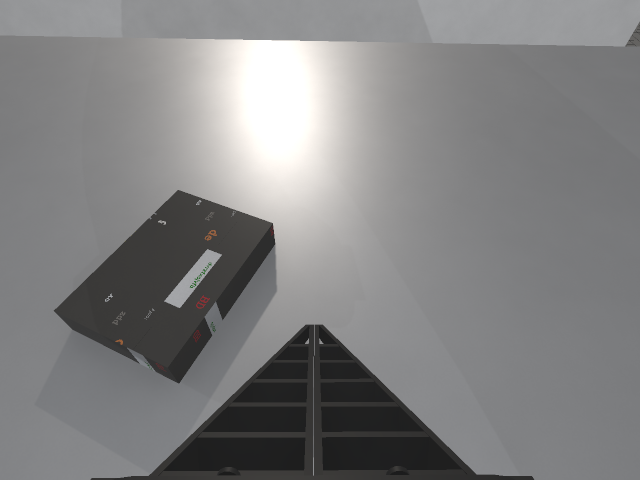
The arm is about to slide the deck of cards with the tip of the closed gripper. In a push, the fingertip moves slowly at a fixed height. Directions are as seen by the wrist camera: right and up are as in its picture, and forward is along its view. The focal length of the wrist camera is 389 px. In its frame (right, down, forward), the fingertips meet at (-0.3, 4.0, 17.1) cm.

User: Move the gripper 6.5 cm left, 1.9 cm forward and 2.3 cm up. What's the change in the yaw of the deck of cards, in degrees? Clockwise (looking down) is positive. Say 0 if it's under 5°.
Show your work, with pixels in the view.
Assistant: The push goes from (314, 330) to (182, 273).
In the view, it goes mostly left.
The center of mass is at (178, 273). Projected to the push's height, it's at (176, 269).
The push's line passes through the center of mass.
Pushing left, through the center of mass, slides it with almost no turn.
Answer: 0

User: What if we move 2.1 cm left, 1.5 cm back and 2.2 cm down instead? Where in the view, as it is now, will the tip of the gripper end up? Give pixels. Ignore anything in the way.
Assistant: (260, 394)

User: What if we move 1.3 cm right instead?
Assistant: (344, 330)
